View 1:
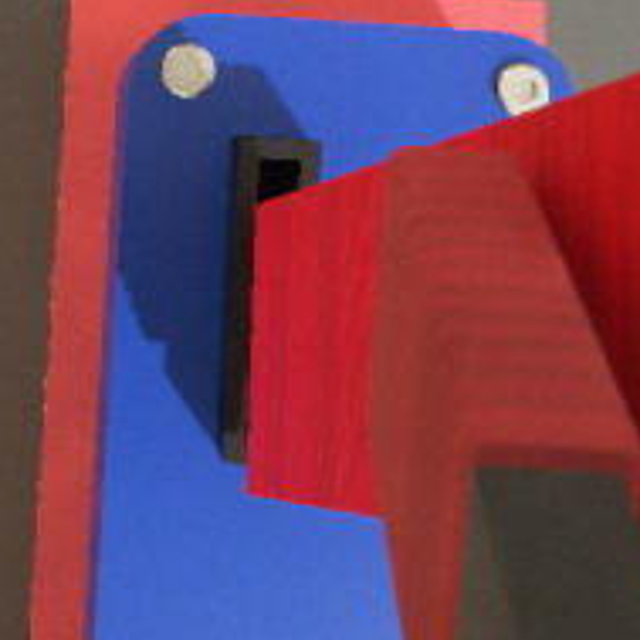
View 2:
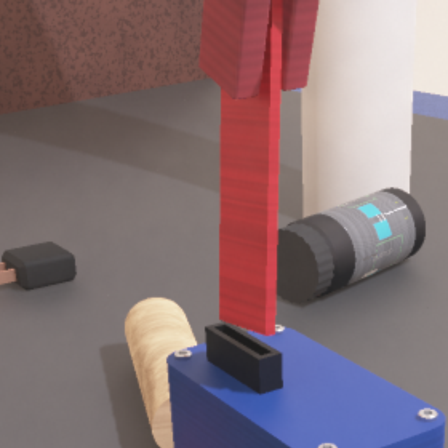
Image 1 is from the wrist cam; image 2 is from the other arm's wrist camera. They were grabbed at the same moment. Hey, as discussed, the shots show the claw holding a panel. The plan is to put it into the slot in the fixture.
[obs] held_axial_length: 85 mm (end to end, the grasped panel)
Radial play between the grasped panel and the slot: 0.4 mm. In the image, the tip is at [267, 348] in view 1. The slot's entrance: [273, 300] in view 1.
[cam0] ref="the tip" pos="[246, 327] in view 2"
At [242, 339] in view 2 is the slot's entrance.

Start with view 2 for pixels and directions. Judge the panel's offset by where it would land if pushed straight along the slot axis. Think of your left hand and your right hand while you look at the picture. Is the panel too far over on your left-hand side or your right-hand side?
It's too far over on the right-hand side.
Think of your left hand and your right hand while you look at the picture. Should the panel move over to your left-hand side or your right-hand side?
It should move over to the left-hand side.
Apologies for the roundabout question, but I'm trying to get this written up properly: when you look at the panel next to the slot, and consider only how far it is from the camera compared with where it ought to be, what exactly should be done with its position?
Move it farther from the camera
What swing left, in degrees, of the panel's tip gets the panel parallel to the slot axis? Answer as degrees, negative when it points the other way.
-3
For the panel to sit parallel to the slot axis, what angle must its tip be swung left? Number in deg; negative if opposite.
-3
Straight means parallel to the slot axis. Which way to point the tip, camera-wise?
Away from the camera.
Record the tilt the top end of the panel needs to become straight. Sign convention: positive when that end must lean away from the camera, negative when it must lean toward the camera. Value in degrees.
-11°
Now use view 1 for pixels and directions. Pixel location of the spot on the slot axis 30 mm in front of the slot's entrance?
[311, 334]
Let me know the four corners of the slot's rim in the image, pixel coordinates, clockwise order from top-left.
[259, 157], [301, 160], [287, 446], [245, 443]
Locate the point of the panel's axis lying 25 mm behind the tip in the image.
[348, 340]
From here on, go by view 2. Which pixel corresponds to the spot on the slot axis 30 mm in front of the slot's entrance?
[237, 233]
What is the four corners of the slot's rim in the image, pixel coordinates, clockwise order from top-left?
[213, 327], [225, 324], [272, 352], [260, 355]
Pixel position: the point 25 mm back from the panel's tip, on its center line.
[247, 233]
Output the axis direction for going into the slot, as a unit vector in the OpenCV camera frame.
[-0.01, 0.89, 0.46]
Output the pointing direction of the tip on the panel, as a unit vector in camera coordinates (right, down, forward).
[-0.05, 0.96, 0.29]
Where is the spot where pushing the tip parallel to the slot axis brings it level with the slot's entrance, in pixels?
[246, 344]
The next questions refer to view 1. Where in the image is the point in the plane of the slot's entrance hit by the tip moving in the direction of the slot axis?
[262, 342]
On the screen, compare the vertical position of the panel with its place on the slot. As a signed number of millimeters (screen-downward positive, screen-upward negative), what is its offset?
+3.6 mm
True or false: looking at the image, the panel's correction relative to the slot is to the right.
True
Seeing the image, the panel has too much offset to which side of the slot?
The left
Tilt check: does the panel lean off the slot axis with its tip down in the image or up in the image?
Down
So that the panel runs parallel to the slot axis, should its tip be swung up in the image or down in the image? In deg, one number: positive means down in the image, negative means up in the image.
-7
